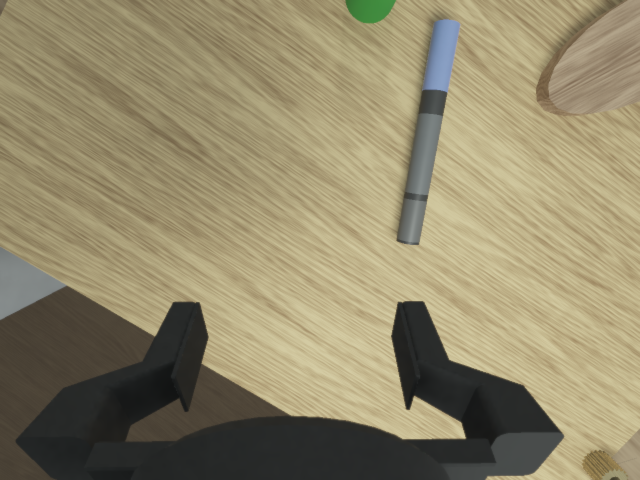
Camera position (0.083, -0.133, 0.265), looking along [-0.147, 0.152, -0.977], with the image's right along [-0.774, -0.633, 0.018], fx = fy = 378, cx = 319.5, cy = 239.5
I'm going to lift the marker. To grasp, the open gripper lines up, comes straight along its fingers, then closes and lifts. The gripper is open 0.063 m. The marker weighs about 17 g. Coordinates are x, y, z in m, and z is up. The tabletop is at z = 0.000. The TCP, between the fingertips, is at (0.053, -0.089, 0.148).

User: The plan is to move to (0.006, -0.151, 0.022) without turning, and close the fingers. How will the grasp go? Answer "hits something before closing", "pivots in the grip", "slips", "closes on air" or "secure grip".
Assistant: closes on air
